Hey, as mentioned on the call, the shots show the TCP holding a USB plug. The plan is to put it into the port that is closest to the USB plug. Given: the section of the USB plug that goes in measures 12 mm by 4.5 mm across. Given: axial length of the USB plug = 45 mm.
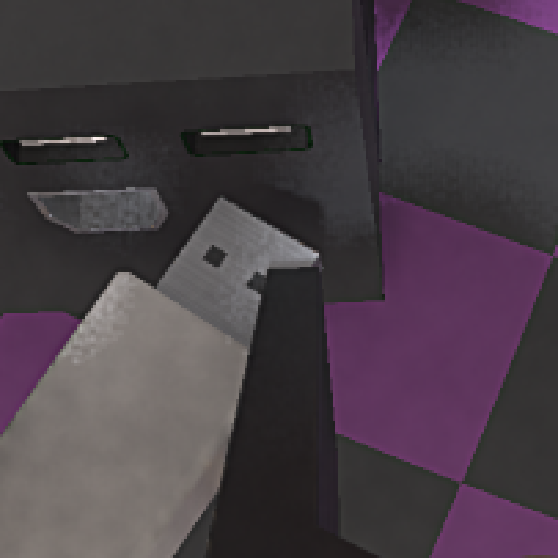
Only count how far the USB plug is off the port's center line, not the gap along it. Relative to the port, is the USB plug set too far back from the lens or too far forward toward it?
Too far forward toward the lens, 1.8 mm.

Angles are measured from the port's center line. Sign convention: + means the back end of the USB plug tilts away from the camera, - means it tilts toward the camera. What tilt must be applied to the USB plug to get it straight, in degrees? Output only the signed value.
-6

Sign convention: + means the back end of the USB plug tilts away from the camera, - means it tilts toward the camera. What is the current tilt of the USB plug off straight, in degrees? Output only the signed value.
+6

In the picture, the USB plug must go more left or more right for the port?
More left

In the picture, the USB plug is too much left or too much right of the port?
Too much right

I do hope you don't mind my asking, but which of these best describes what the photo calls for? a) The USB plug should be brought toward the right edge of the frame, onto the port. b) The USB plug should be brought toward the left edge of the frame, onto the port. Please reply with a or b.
b

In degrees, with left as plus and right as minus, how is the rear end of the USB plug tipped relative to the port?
+34°
